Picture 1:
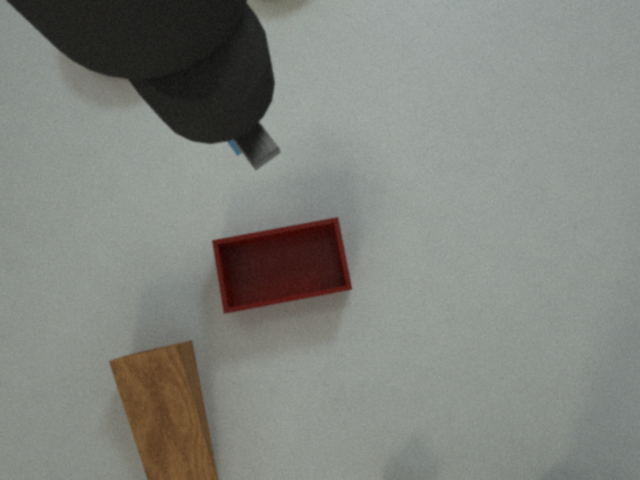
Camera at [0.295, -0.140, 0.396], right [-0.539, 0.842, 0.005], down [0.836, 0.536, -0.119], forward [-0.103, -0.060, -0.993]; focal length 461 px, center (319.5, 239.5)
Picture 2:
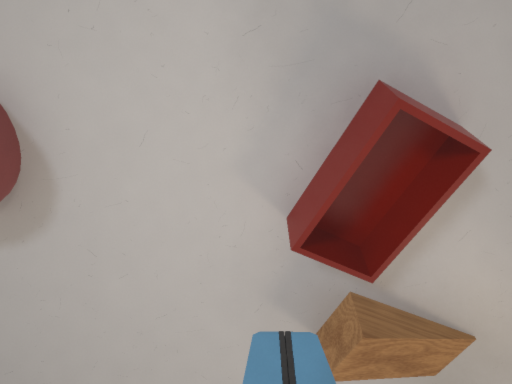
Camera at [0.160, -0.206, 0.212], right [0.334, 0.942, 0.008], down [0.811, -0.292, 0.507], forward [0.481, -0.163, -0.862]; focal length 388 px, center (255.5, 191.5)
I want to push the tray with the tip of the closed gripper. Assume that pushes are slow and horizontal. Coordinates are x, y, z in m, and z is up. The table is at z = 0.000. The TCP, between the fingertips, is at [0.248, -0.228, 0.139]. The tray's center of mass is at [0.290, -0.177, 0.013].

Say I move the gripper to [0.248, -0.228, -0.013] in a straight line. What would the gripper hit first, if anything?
The table
